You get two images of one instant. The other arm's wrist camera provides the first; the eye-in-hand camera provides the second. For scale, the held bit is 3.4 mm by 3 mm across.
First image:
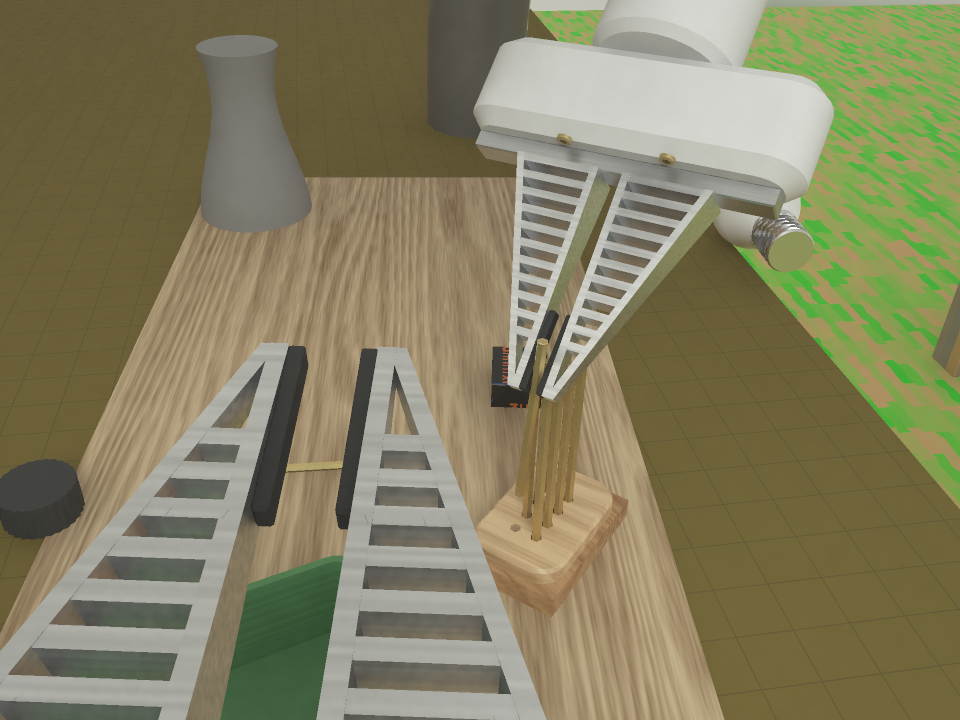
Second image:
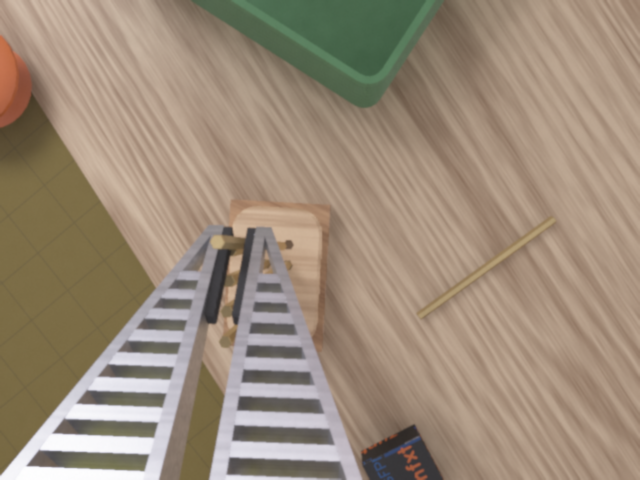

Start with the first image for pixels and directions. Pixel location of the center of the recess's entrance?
(515, 527)
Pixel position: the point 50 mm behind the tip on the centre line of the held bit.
(536, 382)
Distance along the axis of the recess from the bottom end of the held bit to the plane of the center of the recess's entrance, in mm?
16.1 mm
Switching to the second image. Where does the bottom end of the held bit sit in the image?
(281, 246)
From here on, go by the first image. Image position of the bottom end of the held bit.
(519, 494)
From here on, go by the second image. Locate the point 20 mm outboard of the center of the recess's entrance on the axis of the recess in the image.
(282, 246)
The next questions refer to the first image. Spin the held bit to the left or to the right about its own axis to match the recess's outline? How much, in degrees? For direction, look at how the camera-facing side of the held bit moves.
left, 1°
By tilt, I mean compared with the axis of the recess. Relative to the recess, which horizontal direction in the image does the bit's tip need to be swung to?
Right
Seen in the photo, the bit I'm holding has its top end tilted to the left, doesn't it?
No
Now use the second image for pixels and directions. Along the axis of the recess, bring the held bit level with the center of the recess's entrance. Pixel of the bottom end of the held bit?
(287, 244)
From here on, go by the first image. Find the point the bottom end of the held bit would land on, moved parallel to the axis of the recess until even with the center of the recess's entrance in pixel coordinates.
(516, 528)
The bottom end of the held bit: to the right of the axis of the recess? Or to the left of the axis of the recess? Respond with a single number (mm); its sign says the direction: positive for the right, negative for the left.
0.6
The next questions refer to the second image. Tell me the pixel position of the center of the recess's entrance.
(288, 244)
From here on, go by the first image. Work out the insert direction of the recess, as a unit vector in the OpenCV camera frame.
[-0.02, 0.83, 0.56]
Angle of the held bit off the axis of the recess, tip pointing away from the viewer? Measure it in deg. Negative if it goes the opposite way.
5
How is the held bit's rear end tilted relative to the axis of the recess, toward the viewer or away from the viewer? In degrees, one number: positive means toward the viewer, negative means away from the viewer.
5
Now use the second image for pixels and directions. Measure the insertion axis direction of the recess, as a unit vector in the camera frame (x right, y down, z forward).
[0.04, -0.01, 1.00]
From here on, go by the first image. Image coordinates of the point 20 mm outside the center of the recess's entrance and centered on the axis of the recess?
(518, 484)
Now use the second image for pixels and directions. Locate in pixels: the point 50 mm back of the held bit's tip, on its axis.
(239, 243)
